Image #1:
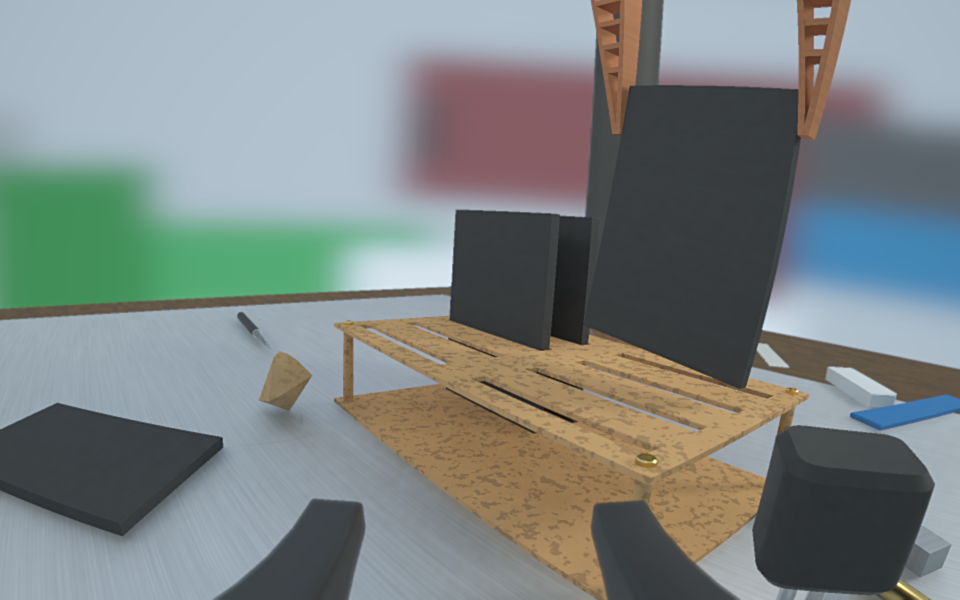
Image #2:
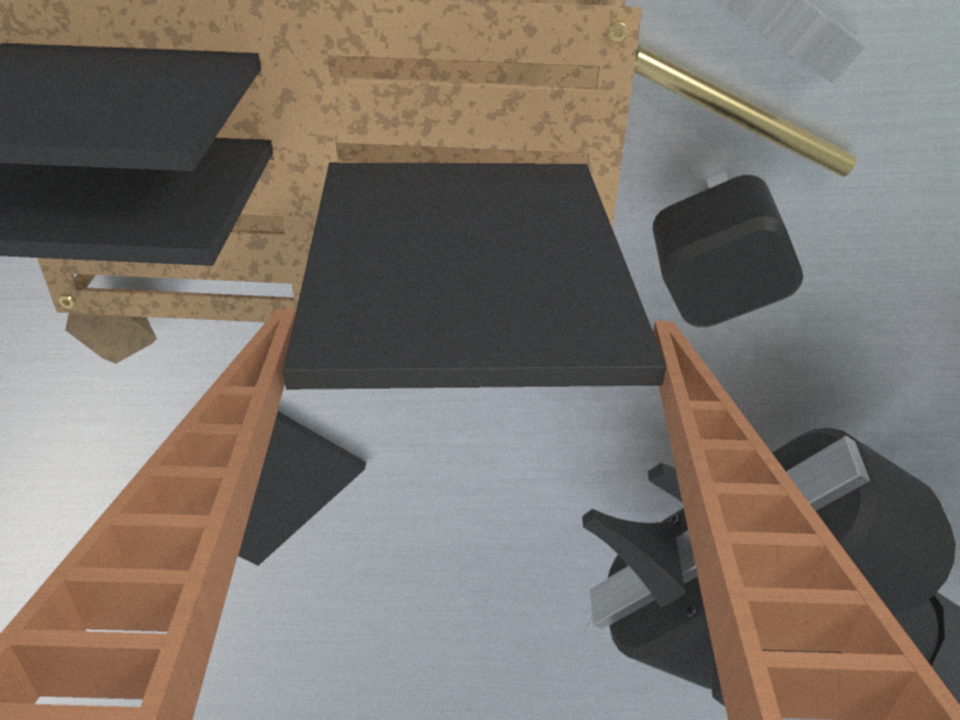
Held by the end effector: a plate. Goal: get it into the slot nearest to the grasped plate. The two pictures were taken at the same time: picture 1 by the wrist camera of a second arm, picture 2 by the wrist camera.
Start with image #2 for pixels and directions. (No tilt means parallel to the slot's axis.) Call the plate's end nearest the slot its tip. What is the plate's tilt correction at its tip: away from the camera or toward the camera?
The tip needs 5° toward the camera.

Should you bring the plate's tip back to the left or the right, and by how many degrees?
The right, 5°

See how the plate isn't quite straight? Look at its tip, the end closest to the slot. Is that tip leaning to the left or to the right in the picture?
Left

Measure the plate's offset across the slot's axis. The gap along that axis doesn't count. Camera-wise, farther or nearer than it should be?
Nearer

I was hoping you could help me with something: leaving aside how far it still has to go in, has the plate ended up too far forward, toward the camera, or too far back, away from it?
forward

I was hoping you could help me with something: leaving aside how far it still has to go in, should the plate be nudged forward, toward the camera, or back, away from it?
back
